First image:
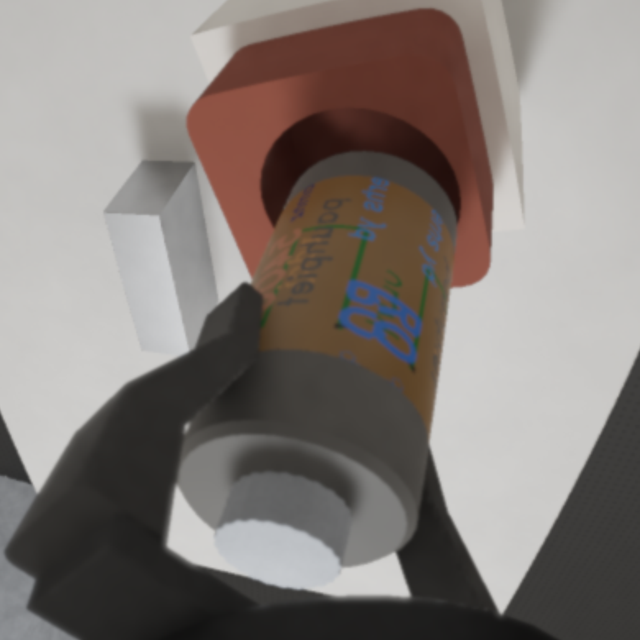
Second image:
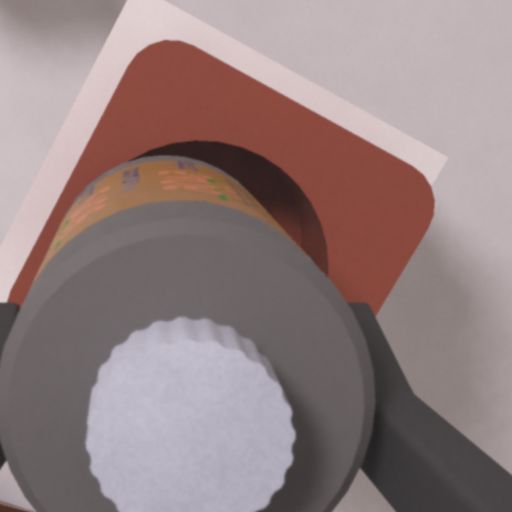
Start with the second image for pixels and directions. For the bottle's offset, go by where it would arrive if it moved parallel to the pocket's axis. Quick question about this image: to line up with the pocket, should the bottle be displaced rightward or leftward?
It should be displaced rightward.
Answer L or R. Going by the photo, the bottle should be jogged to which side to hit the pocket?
R
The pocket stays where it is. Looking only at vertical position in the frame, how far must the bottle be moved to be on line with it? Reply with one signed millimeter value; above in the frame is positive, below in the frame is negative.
-1.6 mm
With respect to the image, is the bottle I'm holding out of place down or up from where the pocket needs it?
up
